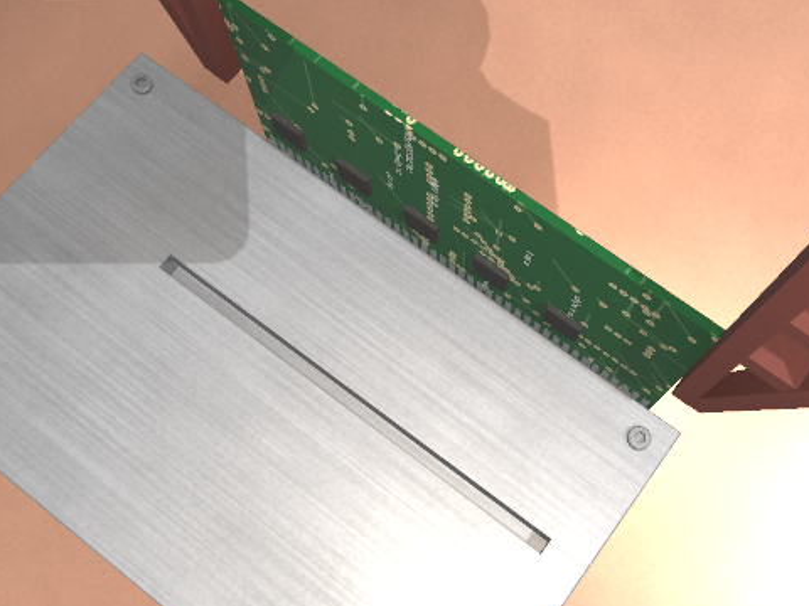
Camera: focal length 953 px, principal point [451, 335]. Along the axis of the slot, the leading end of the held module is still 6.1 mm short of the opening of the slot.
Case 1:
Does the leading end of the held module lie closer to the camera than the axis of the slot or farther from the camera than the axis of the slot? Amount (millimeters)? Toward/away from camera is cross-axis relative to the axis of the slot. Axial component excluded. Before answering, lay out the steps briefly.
Leading end at [453, 266], slot at [347, 397]
Gap along the axis ≈ 6.1 mm
Pushed straight in, it lands at [452, 278]
Its miss has a component of 104.1 px farther from the camera
Scale that way ≈ 5.37 px/mm
Offset = 104.1 / 5.37 = 19.4 mm
=> 19.4 mm farther

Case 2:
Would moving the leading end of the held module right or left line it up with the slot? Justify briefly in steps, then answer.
Leading end at [453, 266], slot at [347, 397]
Gap along the axis ≈ 6.1 mm
Pushed straight in, it lands at [452, 278]
Its miss has a component of 119.9 px right
Scale that way ≈ 5.62 px/mm
Offset = 119.9 / 5.62 = 21.3 mm
=> Left
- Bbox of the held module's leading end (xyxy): [275, 140, 644, 403]
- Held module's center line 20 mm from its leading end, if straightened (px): [455, 220]
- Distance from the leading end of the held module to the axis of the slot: 28.8 mm
